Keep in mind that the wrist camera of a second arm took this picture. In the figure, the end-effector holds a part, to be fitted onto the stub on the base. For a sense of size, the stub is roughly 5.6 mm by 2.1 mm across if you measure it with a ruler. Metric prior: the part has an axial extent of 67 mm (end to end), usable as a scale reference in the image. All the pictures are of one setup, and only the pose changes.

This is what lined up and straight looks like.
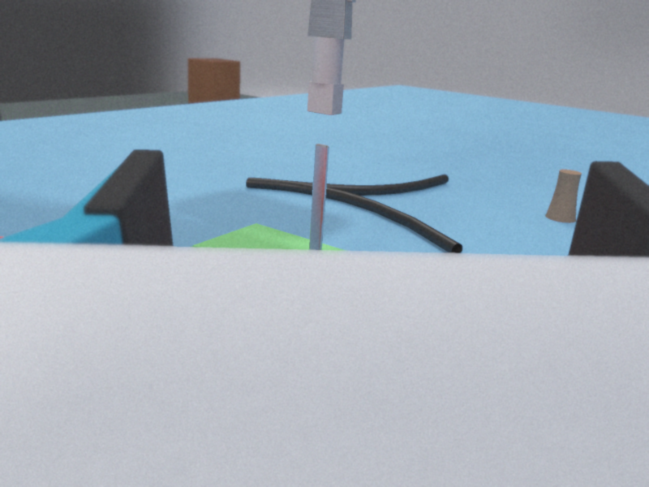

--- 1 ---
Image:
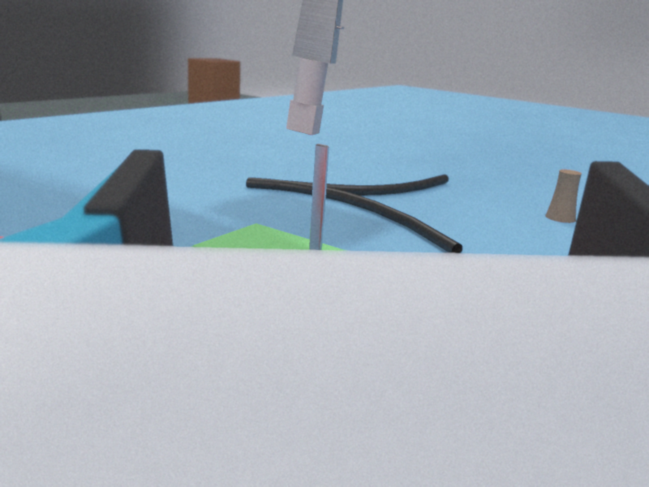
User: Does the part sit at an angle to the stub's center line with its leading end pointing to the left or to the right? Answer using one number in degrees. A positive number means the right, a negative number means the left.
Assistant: -6
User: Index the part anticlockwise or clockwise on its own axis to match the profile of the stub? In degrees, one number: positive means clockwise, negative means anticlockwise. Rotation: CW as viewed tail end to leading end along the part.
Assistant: 11
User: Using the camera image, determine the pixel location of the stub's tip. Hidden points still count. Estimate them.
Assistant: x=322, y=144

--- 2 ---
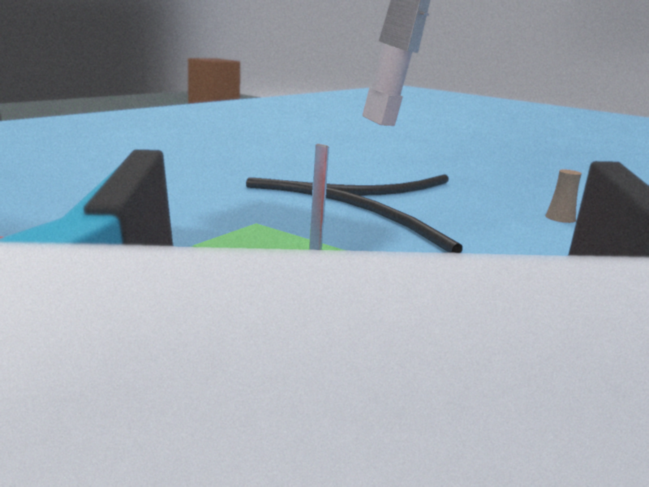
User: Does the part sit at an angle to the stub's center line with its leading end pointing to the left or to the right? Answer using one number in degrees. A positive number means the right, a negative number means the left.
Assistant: -9
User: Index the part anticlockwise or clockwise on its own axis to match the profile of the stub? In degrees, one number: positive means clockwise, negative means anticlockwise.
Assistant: -20
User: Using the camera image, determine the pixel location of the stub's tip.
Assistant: x=322, y=144

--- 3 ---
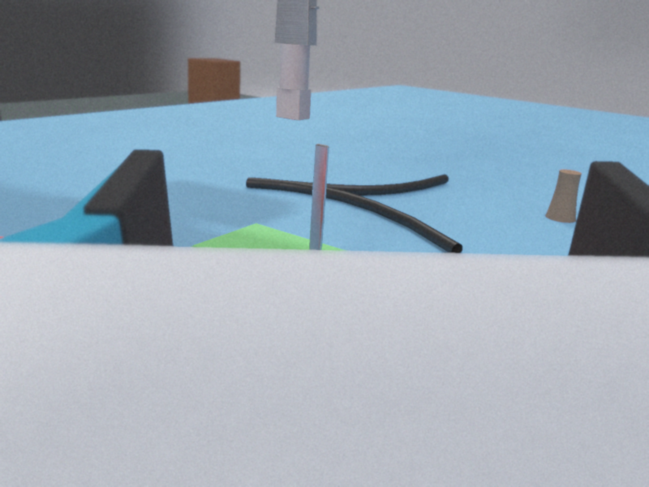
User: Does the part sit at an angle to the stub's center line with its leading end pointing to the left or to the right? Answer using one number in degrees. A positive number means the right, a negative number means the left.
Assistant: 1
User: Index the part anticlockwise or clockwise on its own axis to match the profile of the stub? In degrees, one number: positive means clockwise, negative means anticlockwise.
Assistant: -2
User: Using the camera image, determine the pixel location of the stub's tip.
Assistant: x=322, y=144

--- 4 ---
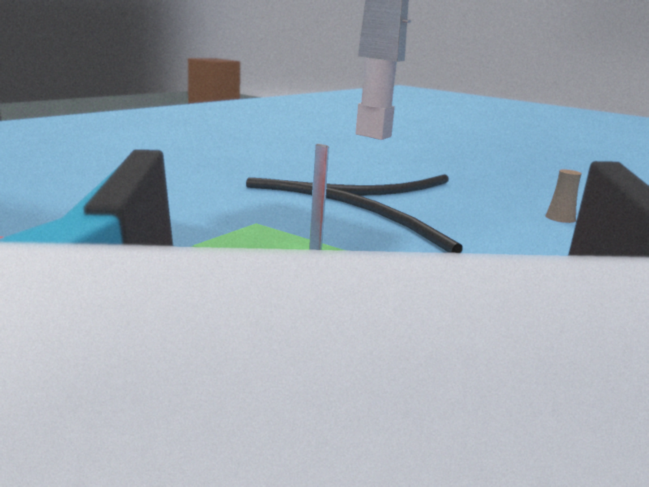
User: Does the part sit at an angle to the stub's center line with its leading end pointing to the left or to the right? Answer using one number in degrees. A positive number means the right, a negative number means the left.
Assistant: 0
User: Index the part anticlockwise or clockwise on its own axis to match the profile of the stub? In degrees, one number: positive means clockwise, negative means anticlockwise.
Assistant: -1
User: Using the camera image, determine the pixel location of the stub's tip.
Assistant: x=322, y=144

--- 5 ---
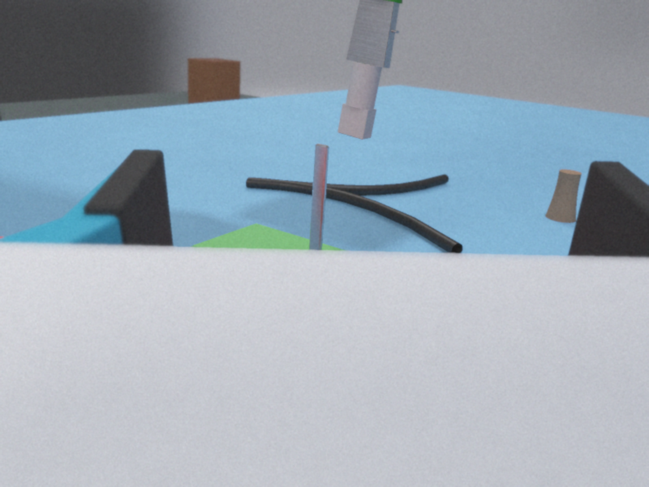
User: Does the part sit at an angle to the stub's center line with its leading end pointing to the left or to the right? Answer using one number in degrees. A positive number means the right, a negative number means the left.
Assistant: -6
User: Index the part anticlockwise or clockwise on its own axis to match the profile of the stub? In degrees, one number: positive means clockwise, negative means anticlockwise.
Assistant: 3
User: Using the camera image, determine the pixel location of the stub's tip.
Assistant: x=322, y=144

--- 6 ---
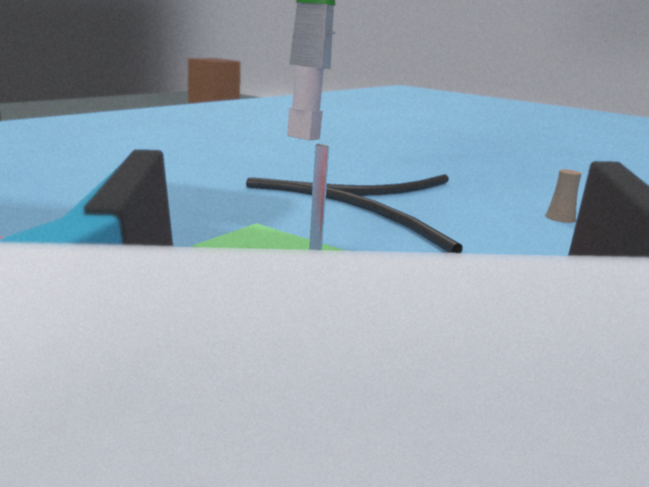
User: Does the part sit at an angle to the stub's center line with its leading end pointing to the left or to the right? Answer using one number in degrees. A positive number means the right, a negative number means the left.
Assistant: -2
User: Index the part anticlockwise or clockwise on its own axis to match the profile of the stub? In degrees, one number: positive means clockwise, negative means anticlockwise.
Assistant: -2
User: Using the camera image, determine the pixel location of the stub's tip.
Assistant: x=322, y=144
